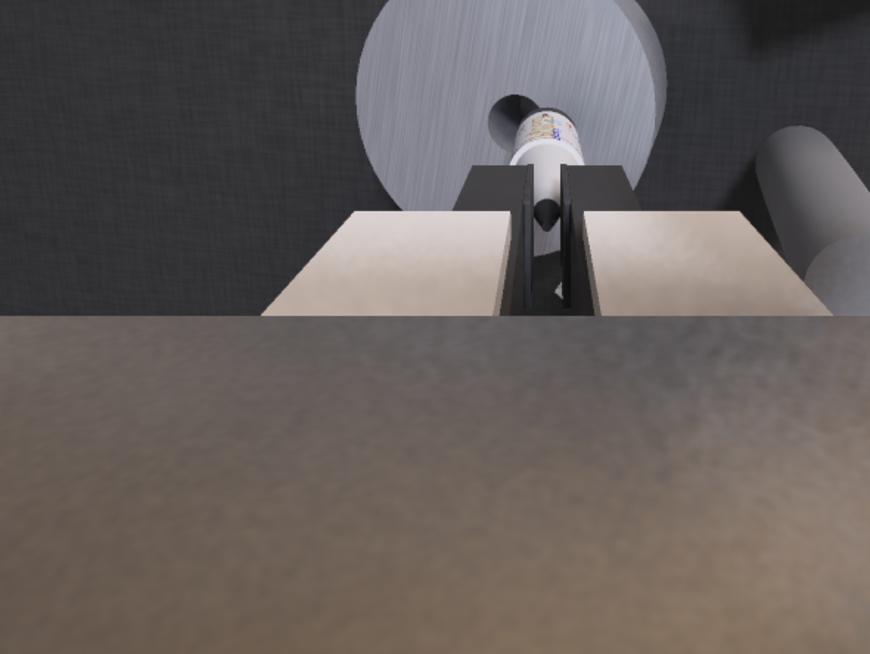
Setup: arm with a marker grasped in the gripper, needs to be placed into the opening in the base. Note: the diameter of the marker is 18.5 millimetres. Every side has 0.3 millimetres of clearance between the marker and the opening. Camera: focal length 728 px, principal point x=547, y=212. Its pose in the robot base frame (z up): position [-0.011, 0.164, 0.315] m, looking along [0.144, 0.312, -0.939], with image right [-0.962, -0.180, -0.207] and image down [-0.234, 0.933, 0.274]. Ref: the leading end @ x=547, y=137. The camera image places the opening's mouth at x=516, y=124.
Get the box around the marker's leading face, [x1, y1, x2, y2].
[520, 110, 574, 163]

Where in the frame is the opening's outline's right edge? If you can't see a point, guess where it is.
x=545, y=125

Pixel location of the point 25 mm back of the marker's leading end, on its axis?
x=547, y=154

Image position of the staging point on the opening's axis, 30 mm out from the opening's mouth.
x=490, y=141

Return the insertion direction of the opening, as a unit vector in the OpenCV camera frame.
[0.21, -0.27, 0.94]

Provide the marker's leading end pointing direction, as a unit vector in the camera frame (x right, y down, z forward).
[0.00, -0.28, 0.96]

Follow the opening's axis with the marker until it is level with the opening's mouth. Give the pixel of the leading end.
x=555, y=130

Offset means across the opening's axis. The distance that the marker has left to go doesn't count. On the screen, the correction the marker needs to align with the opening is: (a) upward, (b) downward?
(a) upward

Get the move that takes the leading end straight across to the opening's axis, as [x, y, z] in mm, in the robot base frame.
[13.0, 1.0, 0.0]

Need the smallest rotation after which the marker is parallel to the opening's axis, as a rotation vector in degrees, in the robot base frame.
[-2, 12, 0]

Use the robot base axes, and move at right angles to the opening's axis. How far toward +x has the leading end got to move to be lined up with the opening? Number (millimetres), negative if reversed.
+13.0

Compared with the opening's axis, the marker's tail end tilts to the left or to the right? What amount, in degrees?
12° right

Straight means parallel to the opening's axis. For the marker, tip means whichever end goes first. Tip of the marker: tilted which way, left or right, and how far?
12° to the left

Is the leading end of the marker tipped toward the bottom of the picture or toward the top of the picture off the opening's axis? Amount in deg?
0°

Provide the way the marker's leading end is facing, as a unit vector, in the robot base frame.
[0.20, 0.04, -0.98]

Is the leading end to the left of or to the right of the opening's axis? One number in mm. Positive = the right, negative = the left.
+13.0

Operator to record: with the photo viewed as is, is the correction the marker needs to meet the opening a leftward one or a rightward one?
Leftward

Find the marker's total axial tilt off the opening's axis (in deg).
12
